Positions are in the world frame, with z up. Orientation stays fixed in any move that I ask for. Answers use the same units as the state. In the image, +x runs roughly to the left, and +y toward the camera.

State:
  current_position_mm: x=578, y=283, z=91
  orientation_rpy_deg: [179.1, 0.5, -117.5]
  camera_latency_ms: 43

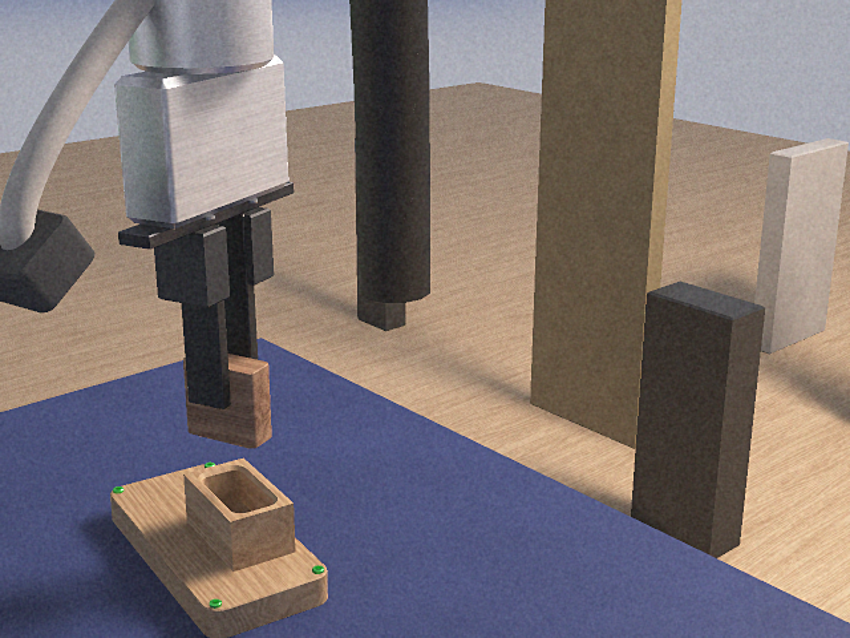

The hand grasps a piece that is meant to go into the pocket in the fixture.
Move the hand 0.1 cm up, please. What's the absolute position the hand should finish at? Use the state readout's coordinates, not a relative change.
x=578, y=283, z=92
